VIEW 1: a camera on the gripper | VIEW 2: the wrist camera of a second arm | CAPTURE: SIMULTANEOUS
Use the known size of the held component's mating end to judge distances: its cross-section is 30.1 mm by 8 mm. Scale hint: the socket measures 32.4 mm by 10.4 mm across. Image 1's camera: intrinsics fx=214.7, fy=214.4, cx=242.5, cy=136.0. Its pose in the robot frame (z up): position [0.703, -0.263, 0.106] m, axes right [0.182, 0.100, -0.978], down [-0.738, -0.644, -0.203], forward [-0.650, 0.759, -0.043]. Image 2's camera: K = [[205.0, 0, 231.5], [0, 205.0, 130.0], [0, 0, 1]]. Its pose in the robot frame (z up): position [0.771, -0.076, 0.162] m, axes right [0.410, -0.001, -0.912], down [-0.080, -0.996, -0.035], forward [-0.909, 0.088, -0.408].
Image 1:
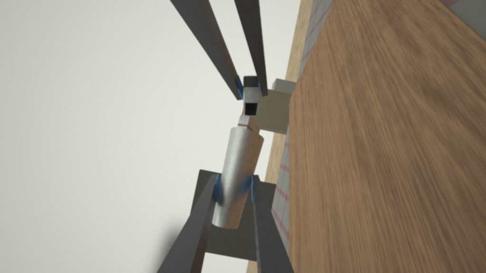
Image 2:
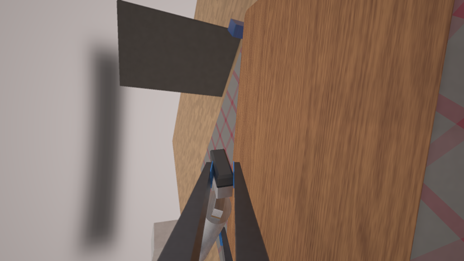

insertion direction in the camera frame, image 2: [0.06, -0.85, -0.53]
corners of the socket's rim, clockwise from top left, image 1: [245, 102], [258, 102], [255, 115], [244, 115]
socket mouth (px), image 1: [250, 109]
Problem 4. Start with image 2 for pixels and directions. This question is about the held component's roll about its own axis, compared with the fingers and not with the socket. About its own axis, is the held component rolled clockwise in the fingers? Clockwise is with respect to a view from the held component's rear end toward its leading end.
no
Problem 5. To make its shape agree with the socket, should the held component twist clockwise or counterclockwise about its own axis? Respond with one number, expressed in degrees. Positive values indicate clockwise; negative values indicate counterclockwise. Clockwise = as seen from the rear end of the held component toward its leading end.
20.2
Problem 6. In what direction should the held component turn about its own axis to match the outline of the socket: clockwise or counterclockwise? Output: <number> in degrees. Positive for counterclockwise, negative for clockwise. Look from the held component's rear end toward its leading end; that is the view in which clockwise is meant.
-20.2
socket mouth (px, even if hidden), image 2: [220, 182]
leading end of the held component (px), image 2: [221, 196]
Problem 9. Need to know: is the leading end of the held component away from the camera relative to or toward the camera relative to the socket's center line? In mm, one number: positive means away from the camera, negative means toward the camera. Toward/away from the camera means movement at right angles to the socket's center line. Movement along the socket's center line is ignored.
-5.6
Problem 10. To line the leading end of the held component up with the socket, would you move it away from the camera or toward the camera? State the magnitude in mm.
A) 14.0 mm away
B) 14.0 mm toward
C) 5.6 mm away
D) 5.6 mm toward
C
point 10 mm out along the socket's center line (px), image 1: [251, 120]
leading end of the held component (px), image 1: [251, 121]
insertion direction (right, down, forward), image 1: [0.00, -0.97, 0.23]
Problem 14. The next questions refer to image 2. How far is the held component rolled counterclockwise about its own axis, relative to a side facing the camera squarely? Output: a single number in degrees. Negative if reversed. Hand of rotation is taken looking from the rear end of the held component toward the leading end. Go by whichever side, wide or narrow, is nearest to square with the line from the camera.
-8.2
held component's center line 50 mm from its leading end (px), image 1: [236, 181]
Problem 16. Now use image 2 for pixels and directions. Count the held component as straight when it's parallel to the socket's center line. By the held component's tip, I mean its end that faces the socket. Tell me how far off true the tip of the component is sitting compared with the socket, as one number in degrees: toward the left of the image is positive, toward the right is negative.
-13.8°
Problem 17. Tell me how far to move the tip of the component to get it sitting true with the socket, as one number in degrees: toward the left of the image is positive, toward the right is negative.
13.8°
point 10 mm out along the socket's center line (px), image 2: [220, 189]
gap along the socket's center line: 12.6 mm
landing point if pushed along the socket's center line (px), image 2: [221, 187]
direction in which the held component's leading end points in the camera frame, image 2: [0.30, -0.84, -0.46]
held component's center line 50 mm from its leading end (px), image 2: [207, 231]
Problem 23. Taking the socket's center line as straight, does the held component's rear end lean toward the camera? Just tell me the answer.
yes
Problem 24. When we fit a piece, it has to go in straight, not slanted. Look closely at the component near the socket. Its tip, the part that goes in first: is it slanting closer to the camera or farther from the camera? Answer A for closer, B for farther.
B
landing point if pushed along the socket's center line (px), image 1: [251, 107]
